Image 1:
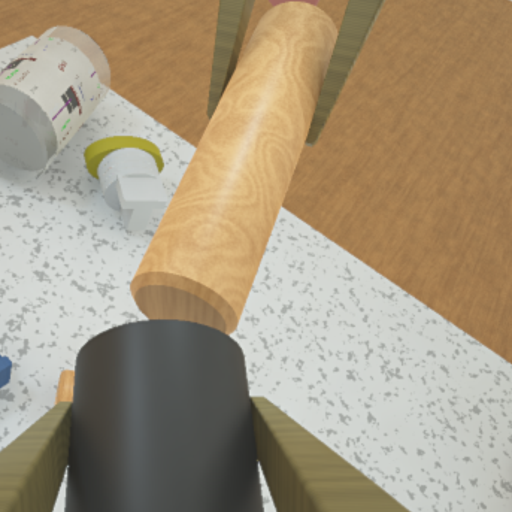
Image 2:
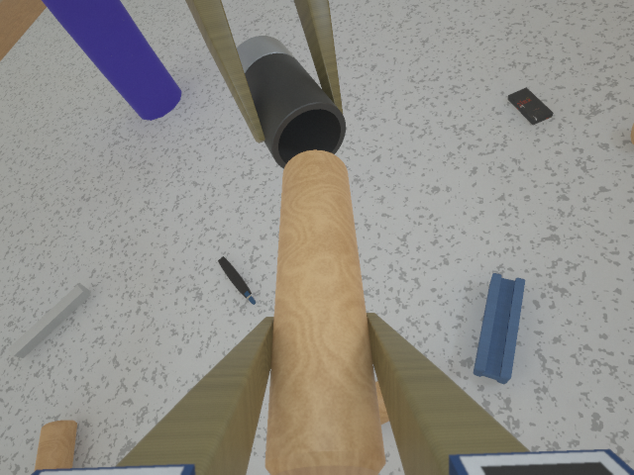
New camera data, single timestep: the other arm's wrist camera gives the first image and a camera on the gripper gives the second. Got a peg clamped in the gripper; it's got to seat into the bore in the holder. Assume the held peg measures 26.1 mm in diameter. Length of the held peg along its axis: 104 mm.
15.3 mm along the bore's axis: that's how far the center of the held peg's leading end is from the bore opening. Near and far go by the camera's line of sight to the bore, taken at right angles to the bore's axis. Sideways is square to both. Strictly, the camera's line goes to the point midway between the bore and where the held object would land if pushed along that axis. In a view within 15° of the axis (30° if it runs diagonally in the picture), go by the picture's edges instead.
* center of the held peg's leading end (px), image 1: (179, 314)
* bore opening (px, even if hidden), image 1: (160, 364)
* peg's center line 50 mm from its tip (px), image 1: (245, 159)
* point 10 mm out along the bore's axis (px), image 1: (158, 323)
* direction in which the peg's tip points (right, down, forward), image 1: [-0.37, 0.81, -0.45]
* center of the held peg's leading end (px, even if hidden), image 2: (315, 174)
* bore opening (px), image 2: (310, 140)
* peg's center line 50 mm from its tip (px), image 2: (318, 274)
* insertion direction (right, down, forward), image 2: [-0.42, -0.72, 0.56]
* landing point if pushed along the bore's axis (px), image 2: (300, 152)
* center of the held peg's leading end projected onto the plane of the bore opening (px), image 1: (182, 374)
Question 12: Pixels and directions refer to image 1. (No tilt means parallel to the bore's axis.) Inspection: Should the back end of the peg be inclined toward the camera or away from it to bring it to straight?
The back end should be inclined 5° away from the camera.
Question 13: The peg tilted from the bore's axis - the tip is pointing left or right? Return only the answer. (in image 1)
left
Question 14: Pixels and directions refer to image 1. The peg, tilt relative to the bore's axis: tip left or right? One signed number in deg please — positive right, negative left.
-23
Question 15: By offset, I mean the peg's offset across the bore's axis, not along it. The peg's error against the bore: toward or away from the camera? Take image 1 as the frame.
Away
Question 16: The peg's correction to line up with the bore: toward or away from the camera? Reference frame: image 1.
Toward
